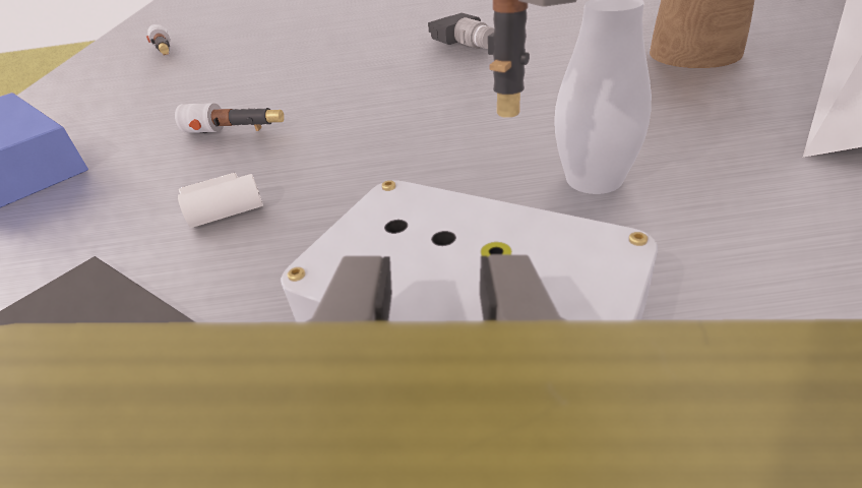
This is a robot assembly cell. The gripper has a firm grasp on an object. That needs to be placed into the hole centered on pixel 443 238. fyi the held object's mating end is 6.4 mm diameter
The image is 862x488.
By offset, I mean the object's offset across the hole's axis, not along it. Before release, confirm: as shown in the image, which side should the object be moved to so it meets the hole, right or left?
Left

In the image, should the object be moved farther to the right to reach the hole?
No

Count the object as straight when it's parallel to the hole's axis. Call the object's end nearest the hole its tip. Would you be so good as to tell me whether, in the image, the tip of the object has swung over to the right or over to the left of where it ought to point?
It has swung 2° over to the left.

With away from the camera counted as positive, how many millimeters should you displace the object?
-19.9 mm

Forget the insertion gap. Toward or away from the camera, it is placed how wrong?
Too far away from the camera

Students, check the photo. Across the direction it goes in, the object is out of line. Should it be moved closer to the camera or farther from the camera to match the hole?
Closer
